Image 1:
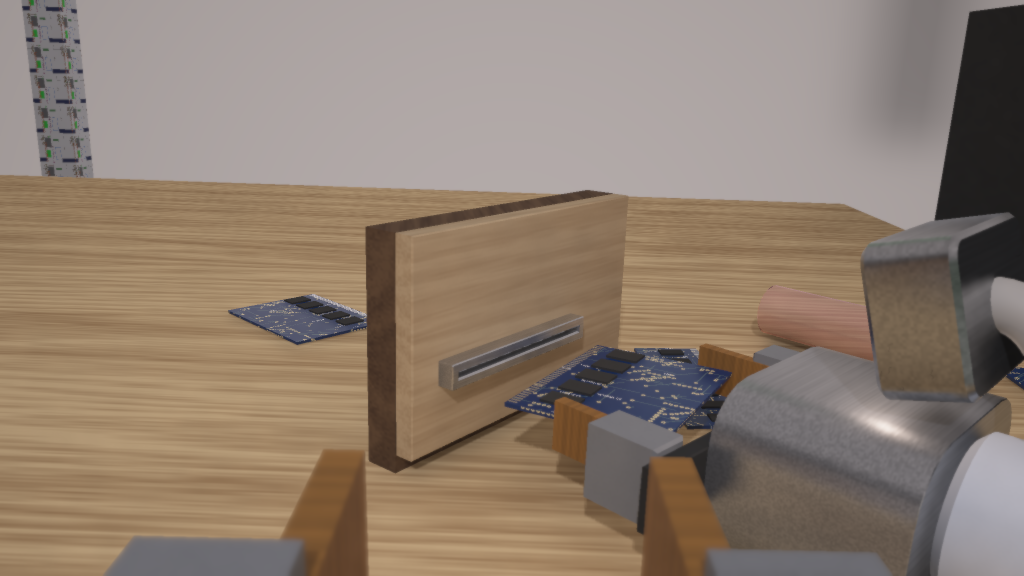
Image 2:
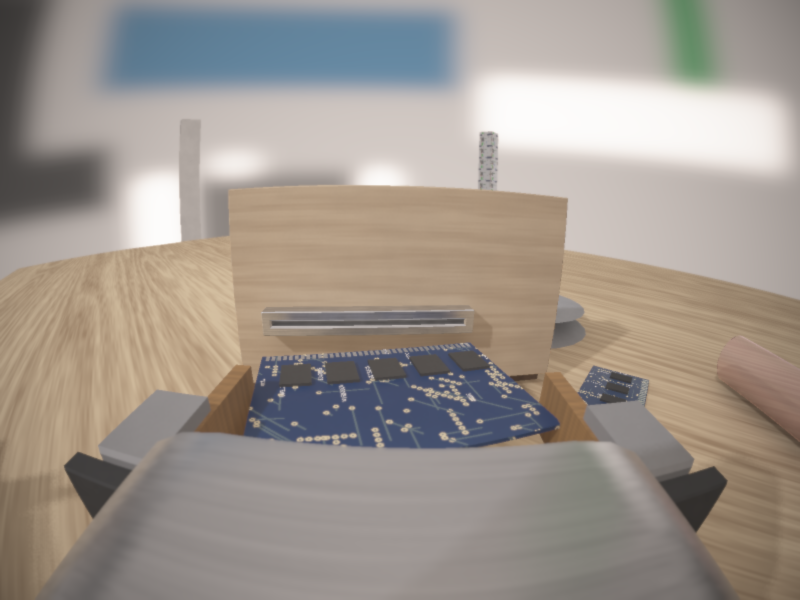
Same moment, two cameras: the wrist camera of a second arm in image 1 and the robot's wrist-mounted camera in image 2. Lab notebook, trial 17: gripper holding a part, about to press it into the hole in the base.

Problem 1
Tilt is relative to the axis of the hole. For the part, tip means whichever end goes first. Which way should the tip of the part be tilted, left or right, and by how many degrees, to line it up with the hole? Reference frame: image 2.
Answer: Right, 8 degrees
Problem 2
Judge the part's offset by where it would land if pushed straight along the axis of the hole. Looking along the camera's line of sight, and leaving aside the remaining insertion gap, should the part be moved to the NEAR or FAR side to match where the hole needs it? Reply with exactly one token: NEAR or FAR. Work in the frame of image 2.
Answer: NEAR
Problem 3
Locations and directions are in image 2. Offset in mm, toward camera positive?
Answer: -6 mm
